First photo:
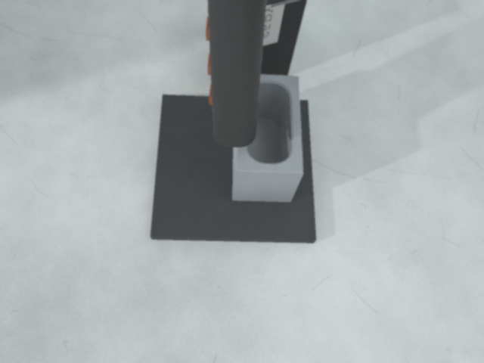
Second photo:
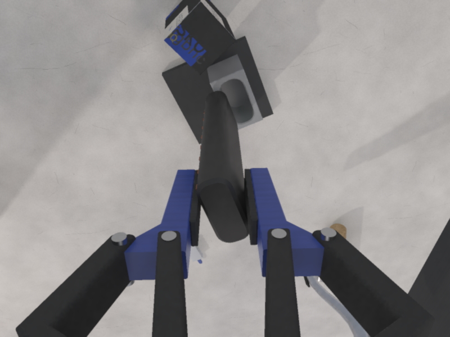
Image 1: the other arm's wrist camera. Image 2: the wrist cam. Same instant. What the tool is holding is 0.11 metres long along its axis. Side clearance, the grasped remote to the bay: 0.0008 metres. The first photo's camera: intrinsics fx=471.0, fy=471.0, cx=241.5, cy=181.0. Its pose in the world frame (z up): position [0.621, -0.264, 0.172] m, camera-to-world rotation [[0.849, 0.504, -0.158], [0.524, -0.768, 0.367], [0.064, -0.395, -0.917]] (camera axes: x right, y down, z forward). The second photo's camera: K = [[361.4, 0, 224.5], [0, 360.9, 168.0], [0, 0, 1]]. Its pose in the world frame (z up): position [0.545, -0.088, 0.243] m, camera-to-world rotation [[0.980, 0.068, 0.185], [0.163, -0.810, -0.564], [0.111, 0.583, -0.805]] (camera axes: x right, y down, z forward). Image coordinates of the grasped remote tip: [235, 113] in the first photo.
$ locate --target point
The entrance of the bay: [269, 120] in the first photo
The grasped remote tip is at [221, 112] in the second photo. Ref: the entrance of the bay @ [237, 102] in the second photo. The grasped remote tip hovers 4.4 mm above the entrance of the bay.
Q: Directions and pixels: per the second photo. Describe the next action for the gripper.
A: Tilt the grasped remote's rear end 3.4° right and 8.5° away from the camera, pivoting on its tip. Shift the grasped remote 11.6 mm right and 1.9 mm toward the camera. Then push it straight in.
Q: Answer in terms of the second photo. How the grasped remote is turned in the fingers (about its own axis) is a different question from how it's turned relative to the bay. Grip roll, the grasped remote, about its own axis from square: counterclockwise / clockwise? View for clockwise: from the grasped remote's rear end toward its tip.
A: Counterclockwise
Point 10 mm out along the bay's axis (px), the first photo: [272, 104]
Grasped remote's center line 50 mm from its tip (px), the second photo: [222, 146]
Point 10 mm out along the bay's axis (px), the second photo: [239, 109]
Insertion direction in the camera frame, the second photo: [-0.11, -0.58, 0.80]
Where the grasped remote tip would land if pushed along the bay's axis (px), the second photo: [221, 109]
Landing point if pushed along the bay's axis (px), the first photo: [235, 120]
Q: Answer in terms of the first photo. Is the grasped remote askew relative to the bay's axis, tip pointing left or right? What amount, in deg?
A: Right, 3.5°
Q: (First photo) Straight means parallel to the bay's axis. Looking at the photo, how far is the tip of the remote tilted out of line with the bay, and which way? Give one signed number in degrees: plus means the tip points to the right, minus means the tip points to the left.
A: 3.5°
